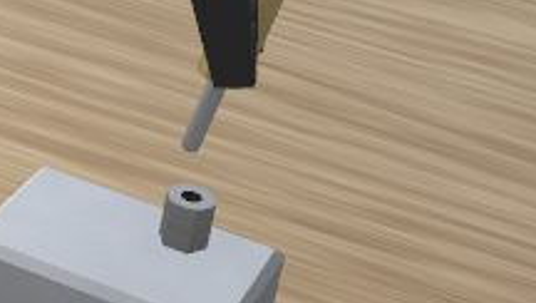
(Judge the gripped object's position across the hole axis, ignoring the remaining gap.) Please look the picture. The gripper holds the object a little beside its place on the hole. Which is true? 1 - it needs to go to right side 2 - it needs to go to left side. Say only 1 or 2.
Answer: 1
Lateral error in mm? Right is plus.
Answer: -2.6 mm
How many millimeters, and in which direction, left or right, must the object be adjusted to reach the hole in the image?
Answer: 2.6 mm, right
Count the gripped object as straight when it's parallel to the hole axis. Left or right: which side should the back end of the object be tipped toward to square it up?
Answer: Left
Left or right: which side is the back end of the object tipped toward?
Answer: Right
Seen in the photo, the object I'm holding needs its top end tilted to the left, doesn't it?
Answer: Yes
